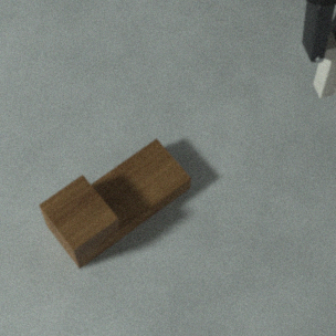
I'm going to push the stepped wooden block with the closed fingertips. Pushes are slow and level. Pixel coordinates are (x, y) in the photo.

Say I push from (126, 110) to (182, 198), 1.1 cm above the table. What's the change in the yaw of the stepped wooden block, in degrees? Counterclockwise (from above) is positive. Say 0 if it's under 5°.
-42
